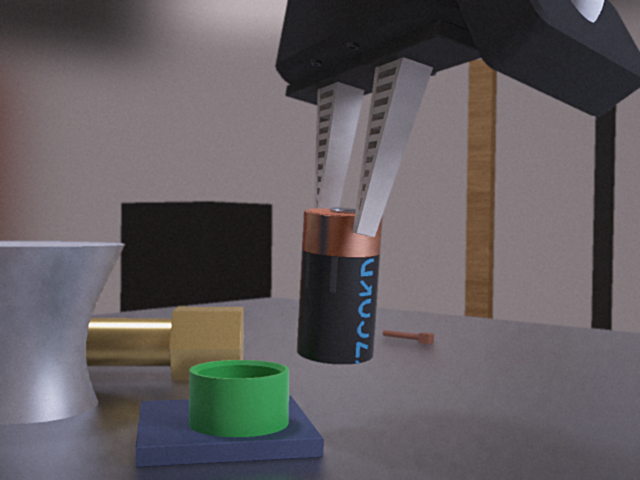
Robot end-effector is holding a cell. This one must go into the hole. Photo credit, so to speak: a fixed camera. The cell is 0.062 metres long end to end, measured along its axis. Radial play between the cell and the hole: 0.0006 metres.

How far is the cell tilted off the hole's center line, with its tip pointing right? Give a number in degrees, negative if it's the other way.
-2

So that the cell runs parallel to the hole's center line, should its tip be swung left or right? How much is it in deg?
right, 2°

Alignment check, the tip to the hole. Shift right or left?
left

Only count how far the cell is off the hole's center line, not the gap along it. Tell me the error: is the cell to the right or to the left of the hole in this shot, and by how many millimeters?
To the right, 39.8 millimeters

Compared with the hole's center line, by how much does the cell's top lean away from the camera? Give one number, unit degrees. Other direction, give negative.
-7

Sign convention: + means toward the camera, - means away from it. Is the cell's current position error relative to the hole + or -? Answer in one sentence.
The error is -.

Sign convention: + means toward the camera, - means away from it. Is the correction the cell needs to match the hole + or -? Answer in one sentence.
The correction is +.
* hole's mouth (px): (239, 368)
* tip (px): (334, 353)
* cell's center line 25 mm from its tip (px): (338, 296)
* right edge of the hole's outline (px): (281, 369)
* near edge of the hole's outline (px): (236, 377)
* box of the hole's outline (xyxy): [197, 361, 281, 377]
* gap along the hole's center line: 4.2 mm
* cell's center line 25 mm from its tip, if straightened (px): (335, 295)
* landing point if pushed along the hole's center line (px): (334, 363)
